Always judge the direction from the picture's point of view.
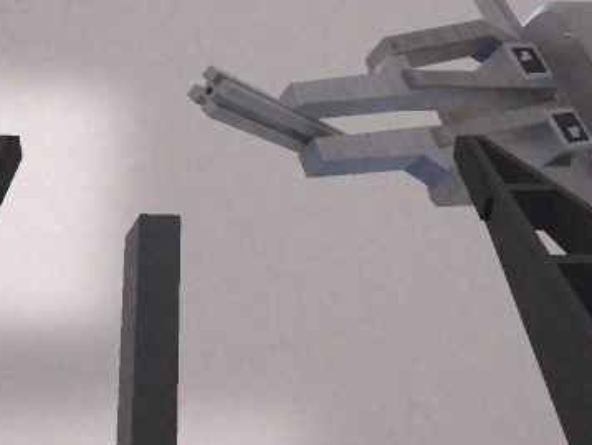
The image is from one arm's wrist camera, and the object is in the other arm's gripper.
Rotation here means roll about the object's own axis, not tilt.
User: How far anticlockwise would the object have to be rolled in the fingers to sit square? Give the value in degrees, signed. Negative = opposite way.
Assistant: -22
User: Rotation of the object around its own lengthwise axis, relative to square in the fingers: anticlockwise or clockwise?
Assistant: anticlockwise
